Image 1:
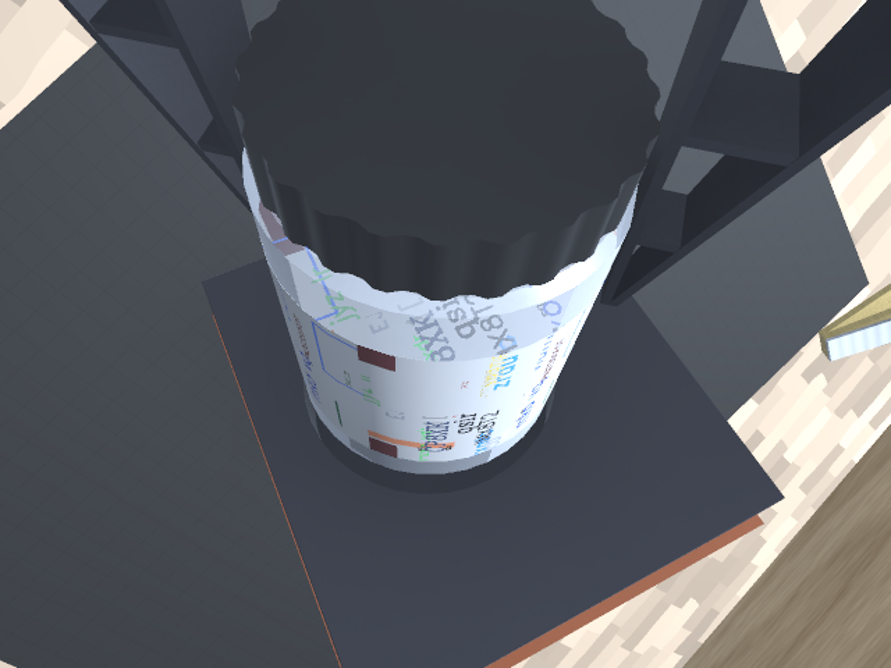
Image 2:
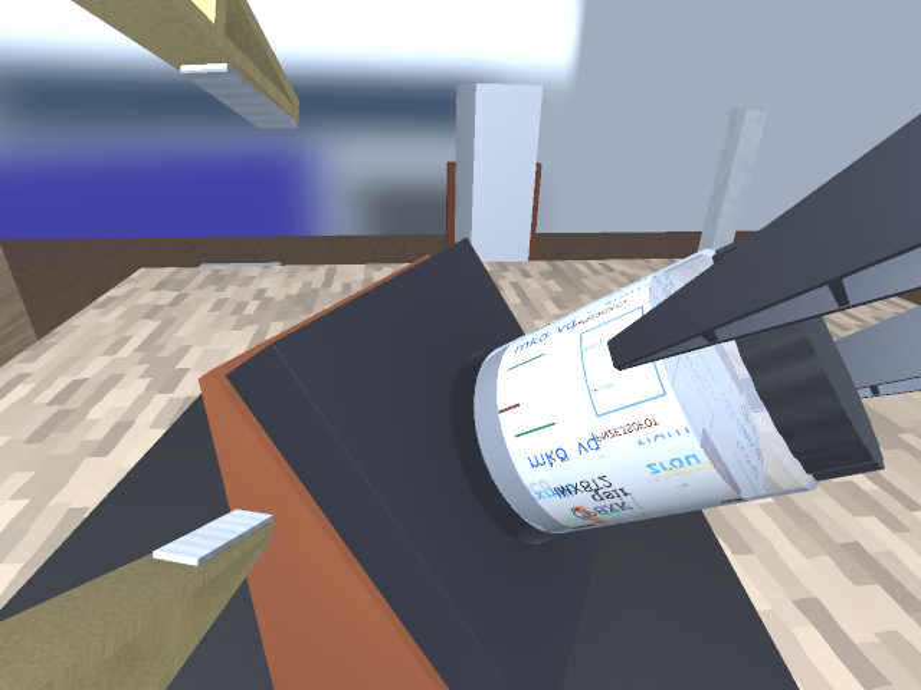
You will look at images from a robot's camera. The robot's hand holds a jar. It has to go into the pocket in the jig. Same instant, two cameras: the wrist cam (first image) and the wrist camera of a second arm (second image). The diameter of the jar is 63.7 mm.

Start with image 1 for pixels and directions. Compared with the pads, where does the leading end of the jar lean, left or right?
left
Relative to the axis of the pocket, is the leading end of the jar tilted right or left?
left
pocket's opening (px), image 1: (429, 369)
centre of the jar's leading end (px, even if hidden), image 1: (428, 356)
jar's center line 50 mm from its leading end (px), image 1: (438, 234)
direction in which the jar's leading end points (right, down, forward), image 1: [-0.06, 0.50, 0.87]
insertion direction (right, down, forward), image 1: [0.00, 0.49, 0.87]
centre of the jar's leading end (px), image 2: (534, 435)
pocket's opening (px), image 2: (516, 440)
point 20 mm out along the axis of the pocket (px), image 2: (566, 424)
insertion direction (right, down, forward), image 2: [-0.75, 0.37, 0.56]
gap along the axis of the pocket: 7.3 mm
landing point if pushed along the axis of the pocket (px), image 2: (517, 440)
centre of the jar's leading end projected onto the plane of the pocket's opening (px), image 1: (429, 369)
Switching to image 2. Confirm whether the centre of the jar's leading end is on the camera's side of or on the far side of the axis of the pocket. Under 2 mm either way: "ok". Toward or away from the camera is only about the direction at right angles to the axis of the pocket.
ok
